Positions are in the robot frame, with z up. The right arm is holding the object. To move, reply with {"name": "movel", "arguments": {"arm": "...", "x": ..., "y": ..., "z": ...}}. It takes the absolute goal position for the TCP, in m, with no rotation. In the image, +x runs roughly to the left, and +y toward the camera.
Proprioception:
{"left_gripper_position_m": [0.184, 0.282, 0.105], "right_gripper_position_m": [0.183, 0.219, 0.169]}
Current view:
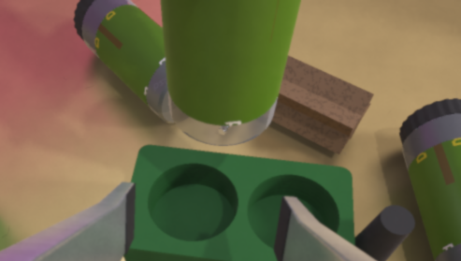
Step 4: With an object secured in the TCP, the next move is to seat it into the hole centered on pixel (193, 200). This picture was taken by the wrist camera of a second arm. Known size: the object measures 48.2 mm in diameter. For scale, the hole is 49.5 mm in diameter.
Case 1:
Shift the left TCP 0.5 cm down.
{"name": "movel", "arguments": {"arm": "left", "x": 0.184, "y": 0.282, "z": 0.100}}

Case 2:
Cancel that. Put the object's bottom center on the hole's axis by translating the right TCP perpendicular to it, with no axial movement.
{"name": "movel", "arguments": {"arm": "right", "x": 0.193, "y": 0.242, "z": 0.169}}
